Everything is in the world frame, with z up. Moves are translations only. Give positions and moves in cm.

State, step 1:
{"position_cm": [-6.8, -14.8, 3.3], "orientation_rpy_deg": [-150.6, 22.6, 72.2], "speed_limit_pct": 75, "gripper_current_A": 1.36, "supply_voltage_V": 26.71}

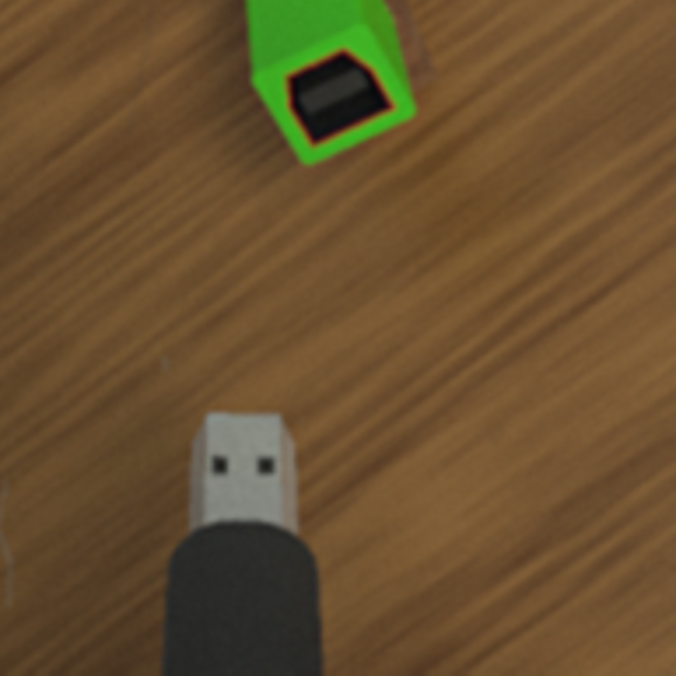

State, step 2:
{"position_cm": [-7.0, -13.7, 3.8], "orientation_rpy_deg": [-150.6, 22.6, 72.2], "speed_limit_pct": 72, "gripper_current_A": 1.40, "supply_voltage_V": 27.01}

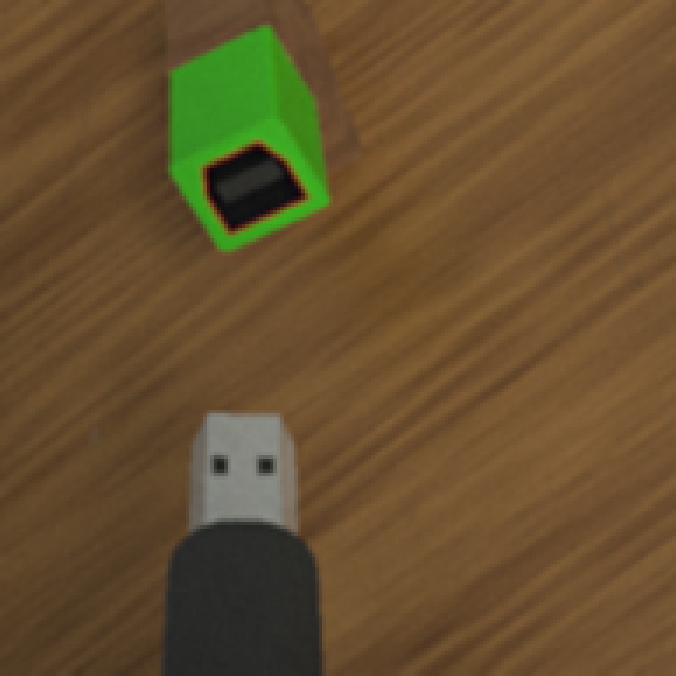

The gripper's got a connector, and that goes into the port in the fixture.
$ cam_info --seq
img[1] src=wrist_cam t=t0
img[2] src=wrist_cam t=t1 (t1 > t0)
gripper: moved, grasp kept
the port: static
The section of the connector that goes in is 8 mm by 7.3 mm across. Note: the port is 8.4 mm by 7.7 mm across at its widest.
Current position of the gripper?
[-7.0, -13.7, 3.8]

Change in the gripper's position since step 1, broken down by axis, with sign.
[-0.2, 1.1, 0.5]
